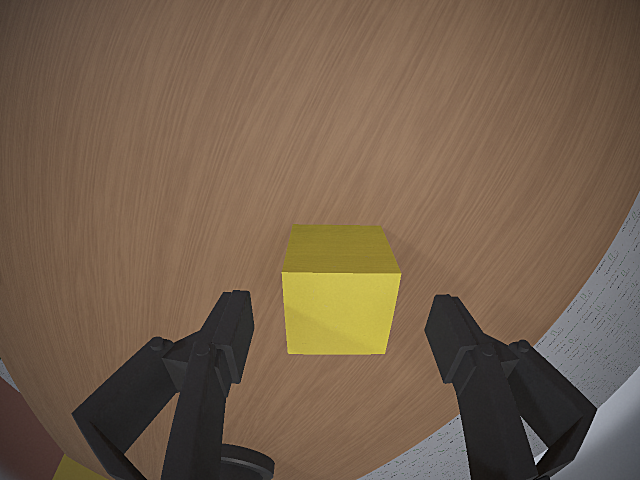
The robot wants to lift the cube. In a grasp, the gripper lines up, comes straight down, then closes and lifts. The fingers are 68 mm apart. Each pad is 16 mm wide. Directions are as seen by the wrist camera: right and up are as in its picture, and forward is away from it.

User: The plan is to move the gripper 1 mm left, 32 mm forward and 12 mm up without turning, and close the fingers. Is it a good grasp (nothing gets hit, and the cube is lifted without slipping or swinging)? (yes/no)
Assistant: yes
